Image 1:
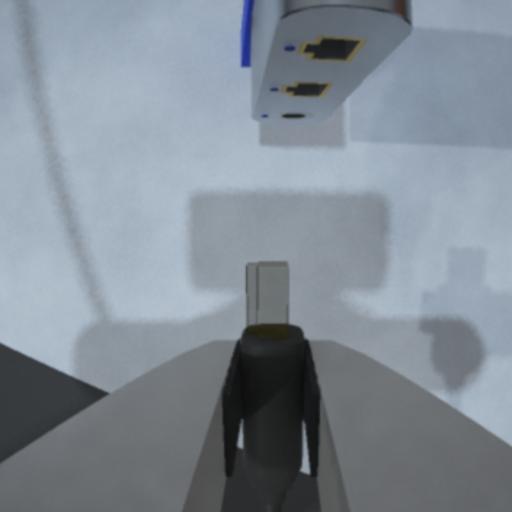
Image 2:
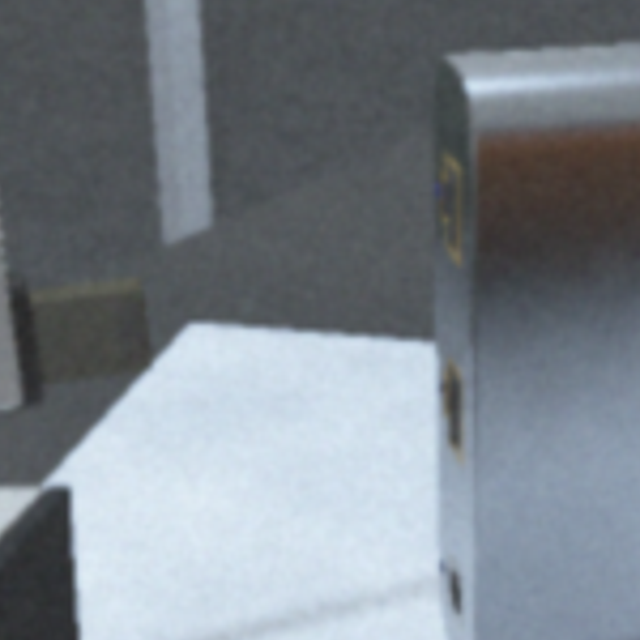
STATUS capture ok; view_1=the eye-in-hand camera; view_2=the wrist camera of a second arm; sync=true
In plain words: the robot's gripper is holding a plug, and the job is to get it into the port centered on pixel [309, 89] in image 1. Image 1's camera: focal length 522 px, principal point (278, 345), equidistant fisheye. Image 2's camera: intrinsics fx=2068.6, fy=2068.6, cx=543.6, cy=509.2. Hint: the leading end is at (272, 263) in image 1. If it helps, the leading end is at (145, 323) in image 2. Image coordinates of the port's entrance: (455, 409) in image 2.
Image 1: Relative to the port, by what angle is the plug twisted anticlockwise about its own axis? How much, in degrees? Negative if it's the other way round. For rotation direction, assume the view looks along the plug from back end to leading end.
6
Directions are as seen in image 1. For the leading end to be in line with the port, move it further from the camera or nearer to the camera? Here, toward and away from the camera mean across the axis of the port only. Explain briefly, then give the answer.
Image 1: leading end at (272, 263), port at (309, 89)
Image 2: leading end at (145, 323), port at (455, 409)
Let g be the gap along the axis, d the offset away from image 1's camera, and s the offset to the right in image 1
s ≈ -8.6 mm
In image 1 it looks 36.0 mm out along the axis: 0.96 g + 0.27 d + 0.01 s = 36.0
In image 2 it looks -16.1 mm across the axis (down is positive): 0.95 d + 0.3 s = -16.1
Solving: g = 41.6 mm, d = -14.2 mm
Final answer: further
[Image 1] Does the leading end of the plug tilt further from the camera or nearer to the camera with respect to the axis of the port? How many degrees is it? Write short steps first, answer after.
Leading end at (272, 263)
50 mm back along its center line: (273, 473)
If it were straight, that would be at (275, 479)
The difference has a component of 4.8 px further from the camera
At about 1.89 px/mm, that's 4.8 / 1.89 = 2.5 mm
Its back end leans asin(2.5 / 50) = 3° that way, so its leading end points nearer to the camera
Final answer: 3 degrees nearer
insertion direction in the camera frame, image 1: [-0.01, -0.98, -0.22]
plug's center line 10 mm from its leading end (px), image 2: (72, 333)
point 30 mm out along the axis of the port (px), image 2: (243, 430)
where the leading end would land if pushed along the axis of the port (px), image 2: (437, 298)
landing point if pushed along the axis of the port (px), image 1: (270, 73)
